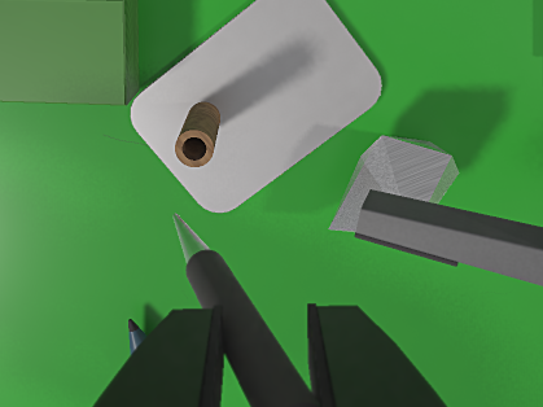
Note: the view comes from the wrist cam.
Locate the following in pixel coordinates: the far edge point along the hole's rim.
(190,159)

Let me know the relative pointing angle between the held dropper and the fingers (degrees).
17

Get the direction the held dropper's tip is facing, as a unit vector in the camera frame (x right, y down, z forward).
[-0.29, -0.20, 0.94]

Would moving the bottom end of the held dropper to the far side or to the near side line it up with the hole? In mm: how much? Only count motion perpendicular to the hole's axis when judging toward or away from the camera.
2 mm to the near side

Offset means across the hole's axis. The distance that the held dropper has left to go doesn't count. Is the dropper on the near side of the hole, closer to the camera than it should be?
No

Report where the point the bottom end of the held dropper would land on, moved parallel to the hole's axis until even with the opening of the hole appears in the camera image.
(194,154)

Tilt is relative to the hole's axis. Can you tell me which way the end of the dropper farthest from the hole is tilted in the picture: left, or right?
Right

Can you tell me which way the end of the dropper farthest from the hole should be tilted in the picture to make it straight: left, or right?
Left

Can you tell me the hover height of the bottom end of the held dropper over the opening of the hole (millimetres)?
55

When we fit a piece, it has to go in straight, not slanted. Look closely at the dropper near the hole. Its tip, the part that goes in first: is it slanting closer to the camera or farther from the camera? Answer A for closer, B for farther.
B

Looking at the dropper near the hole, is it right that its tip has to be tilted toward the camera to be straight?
Yes

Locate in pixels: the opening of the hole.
(194,148)

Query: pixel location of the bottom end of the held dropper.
(175,215)
